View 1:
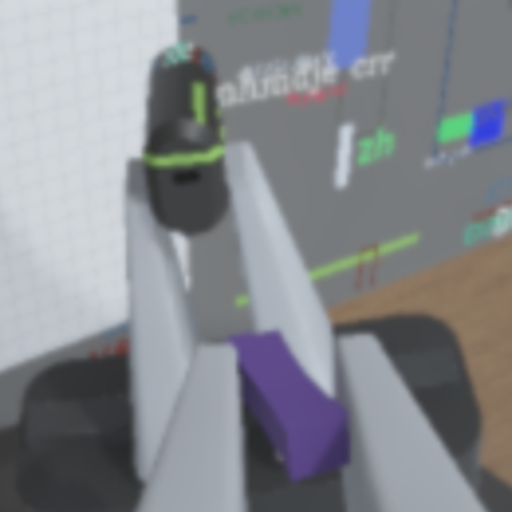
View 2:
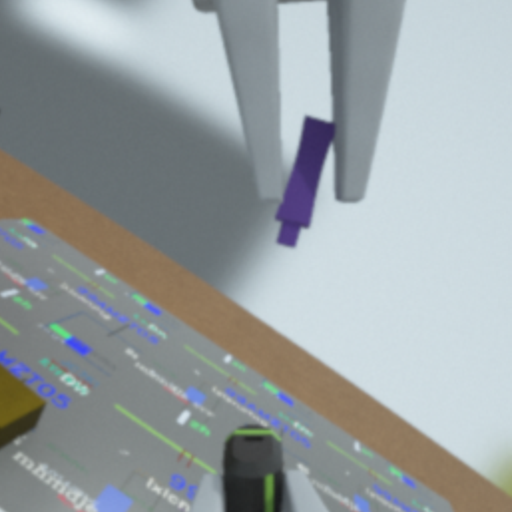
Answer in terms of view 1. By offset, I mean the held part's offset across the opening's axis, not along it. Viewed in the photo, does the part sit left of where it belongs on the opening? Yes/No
No
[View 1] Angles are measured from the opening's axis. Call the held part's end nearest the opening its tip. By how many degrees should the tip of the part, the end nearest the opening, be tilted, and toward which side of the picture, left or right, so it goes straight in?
15° to the right
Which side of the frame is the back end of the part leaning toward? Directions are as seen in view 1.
Right
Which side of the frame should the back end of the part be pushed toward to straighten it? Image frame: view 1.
Left
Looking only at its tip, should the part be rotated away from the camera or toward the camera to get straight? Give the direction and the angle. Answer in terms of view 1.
Toward the camera, 13°
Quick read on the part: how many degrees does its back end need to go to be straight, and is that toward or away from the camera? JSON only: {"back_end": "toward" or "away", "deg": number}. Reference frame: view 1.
{"back_end": "away", "deg": 13}
